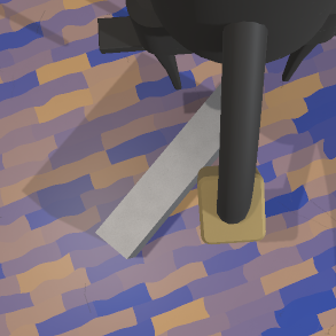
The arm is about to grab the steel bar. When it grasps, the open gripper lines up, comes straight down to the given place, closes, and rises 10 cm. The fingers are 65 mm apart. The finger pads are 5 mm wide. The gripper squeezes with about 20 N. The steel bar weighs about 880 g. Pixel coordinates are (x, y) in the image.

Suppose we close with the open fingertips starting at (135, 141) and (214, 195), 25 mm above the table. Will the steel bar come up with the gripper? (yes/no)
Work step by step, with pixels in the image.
Way in: clear.
The fingers overlap it by 7 mm from their tips.
Width at the pads: 27 mm
Once gripped, the pads press on it about 5° from head-on.
Weight: about 880 g
Center of mass: (177, 171), 1 mm horizontally from the middle of where it's gripped
The pads can hold that.
Answer: yes
